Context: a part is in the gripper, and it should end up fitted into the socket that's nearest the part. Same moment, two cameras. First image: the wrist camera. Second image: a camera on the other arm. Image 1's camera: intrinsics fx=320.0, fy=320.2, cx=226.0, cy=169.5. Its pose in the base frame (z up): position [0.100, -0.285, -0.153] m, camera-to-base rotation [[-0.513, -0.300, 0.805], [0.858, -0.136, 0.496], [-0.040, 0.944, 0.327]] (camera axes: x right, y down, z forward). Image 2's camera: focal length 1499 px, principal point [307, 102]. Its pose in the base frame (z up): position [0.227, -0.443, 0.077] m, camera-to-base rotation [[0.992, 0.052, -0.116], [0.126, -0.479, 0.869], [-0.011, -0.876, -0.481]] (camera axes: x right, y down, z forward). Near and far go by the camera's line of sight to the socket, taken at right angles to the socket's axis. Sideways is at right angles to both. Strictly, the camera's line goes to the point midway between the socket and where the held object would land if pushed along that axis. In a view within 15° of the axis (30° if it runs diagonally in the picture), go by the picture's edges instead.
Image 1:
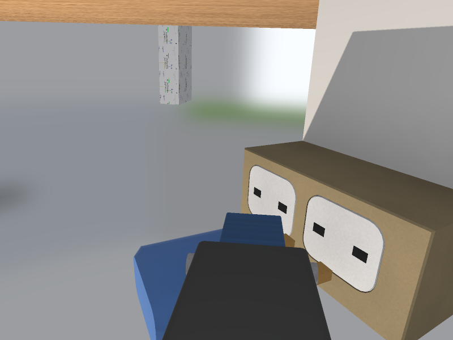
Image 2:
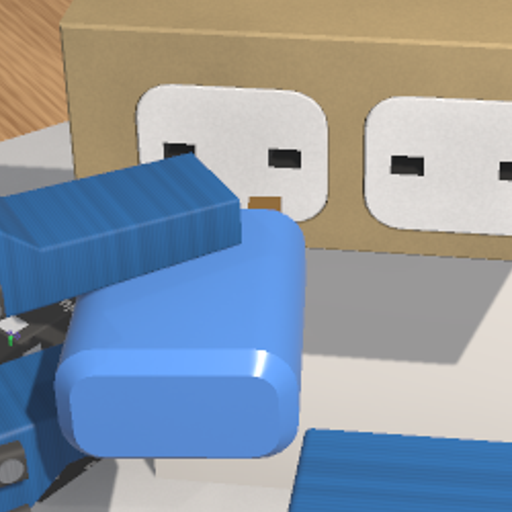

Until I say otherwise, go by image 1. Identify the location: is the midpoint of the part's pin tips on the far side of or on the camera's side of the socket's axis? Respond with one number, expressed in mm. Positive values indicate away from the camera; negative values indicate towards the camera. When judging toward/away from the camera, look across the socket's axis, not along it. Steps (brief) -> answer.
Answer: Image 1: tip at [307, 254], socket at [337, 241]
Image 2: tip at [209, 204], socket at [231, 155]
Let g be the gap along the axis, d the offset away from image 1's camera, and s the offset downward in image 1
s ≈ 0.9 mm
In image 1 it looks 12.8 mm out along the axis: 0.71 g + 0.71 d = 12.8
In image 2 it looks 10.4 mm out along the axis: 0.54 g - 0.74 d - 0.41 s = 10.4
Solving: g = 18.8 mm, d = -0.8 mm
So: -0.8
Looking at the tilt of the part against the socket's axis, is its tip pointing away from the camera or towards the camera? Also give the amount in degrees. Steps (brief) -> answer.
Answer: Tip at [307, 254]
50 mm back along its center line: [186, 289]
If it were straight, that would be at [192, 296]
The difference has a component of 4.3 px away from the camera
At about 1.01 px/mm, that's 4.3 / 1.01 = 4.3 mm
Its rear end leans asin(4.3 / 50) = 5° that way, so its tip points towards the camera
So: Towards, 5 deg
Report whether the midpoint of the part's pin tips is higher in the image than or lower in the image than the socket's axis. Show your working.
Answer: Tip at [307, 254], socket at [337, 241]
Gap along the axis ≈ 18.9 mm
Pushed straight in, it lands at [340, 242]
Its miss has a component of 2.1 px down in the image
Scale that way ≈ 2.48 px/mm
Offset = 2.1 / 2.48 = 0.8 mm
So: Lower
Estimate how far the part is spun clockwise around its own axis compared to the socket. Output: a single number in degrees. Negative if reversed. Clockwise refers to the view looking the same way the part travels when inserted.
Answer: -1
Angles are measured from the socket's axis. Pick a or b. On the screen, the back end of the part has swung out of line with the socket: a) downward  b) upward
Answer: b
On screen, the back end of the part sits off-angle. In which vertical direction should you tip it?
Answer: Down
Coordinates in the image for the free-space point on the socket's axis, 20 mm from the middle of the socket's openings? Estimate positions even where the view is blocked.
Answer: [303, 253]
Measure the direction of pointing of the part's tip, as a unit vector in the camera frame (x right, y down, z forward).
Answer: [0.91, -0.12, 0.41]
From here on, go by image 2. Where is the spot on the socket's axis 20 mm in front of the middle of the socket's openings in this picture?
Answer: [214, 207]
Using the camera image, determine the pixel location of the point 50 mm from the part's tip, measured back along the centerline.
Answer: [184, 362]
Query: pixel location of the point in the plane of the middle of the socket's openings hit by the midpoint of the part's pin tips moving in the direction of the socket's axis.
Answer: [226, 155]
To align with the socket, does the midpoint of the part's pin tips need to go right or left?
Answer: Right
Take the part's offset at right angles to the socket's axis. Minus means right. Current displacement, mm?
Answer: 1.2 mm
